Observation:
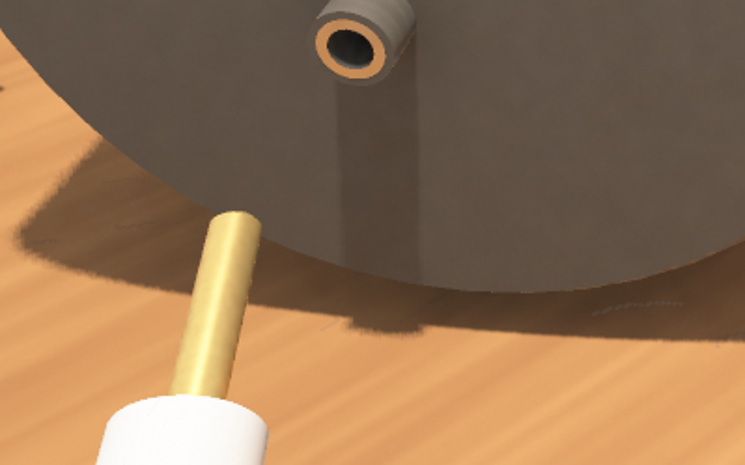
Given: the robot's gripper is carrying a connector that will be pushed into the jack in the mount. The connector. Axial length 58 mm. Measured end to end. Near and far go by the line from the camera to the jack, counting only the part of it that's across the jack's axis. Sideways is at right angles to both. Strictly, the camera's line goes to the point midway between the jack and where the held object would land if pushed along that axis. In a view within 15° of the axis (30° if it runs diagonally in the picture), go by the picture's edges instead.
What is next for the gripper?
Tilt the connector's rear end 18° to the left and 3° toward the viewer, pivoting on its leading end. Shift the connector 1 mm to the left and 1 mm toward the viewer. Then push it straight in.
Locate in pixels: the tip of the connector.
[237, 221]
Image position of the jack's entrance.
[350, 49]
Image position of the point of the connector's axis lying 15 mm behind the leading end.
[197, 394]
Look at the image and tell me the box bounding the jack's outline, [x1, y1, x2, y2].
[327, 29, 374, 69]
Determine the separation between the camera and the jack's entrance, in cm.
13.4 cm
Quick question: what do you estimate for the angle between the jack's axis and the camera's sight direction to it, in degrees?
42°
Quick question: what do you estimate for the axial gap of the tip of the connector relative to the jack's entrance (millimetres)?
23 mm
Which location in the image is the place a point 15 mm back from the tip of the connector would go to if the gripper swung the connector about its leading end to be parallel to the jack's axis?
[137, 364]
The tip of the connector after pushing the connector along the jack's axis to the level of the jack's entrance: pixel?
[351, 57]
